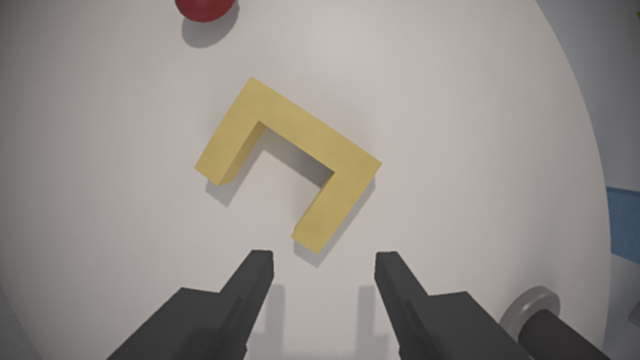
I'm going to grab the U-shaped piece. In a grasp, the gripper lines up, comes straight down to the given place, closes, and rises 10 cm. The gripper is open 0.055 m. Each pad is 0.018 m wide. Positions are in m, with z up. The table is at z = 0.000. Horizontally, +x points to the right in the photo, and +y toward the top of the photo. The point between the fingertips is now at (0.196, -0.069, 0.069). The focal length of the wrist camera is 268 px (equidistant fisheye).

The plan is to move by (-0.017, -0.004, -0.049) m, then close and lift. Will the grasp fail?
Yes.

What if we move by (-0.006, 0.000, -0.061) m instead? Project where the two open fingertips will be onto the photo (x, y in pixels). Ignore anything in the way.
(281, 233) and (353, 234)

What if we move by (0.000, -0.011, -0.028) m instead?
(282, 263) and (366, 264)

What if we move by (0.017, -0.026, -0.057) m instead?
(311, 267) and (381, 266)
